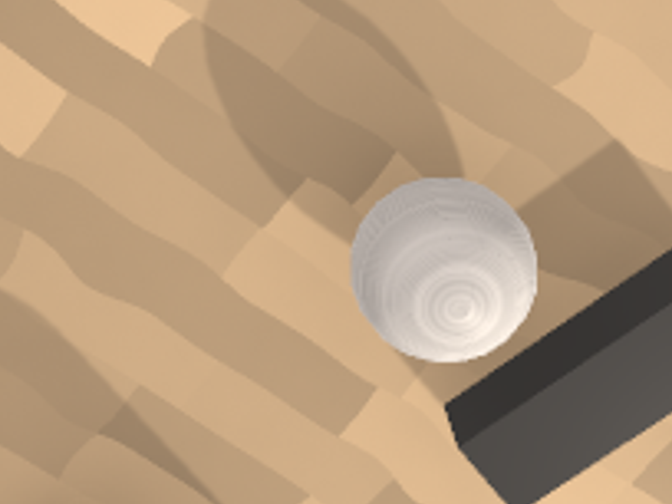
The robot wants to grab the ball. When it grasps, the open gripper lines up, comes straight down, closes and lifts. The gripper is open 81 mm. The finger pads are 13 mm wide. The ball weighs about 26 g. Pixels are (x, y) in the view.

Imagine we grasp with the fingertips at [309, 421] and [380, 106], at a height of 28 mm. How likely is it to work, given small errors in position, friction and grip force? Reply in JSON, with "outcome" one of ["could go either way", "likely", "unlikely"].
{"outcome": "unlikely"}
